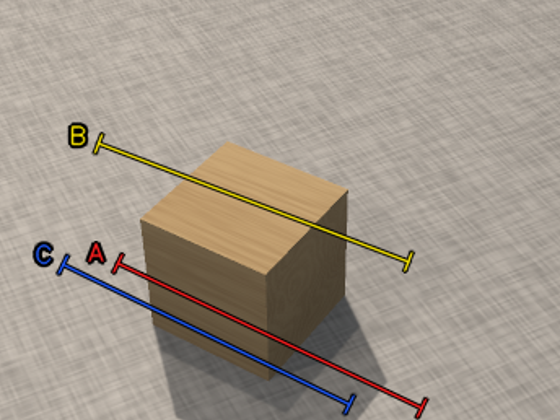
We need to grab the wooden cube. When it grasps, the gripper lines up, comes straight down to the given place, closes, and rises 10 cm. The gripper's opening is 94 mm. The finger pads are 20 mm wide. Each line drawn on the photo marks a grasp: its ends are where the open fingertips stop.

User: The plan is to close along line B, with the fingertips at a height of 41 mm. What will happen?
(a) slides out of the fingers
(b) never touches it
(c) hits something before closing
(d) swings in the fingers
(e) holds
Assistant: b
